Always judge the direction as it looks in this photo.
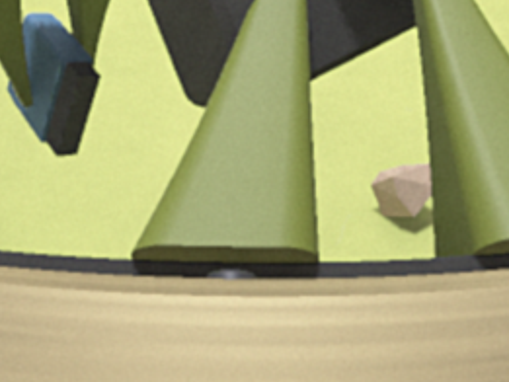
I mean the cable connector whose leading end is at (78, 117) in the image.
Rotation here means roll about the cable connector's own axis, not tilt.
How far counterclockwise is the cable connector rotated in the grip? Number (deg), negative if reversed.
-22
